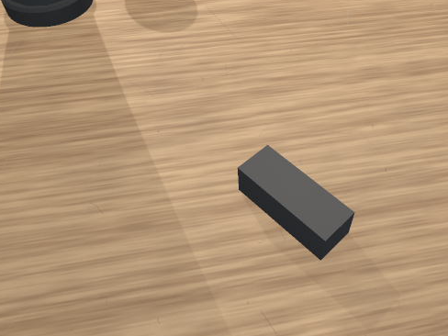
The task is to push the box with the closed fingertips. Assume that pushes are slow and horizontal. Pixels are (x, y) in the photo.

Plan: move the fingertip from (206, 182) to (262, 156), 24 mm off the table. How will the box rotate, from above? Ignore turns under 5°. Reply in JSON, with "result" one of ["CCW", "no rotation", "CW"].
{"result": "CW"}
